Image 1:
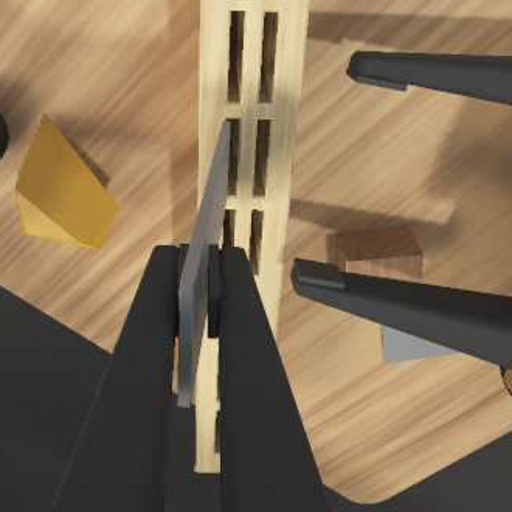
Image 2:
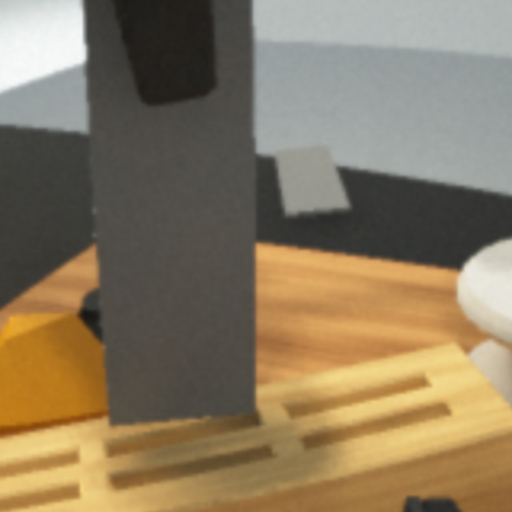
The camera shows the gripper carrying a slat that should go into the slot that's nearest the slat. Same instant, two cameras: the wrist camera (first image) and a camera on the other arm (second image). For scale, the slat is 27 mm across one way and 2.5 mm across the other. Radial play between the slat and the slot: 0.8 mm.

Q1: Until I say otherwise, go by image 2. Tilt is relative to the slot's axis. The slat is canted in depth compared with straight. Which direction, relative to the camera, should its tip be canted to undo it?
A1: Away from the camera
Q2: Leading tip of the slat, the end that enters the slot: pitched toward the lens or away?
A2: Toward the lens
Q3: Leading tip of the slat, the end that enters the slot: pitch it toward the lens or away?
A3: Away
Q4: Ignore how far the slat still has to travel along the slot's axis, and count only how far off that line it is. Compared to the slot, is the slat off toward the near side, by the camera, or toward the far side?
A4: Toward the far side, 2 mm.
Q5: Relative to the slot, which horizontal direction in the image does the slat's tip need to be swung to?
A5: Right
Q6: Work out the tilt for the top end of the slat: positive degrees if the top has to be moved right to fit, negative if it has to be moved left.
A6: -7°
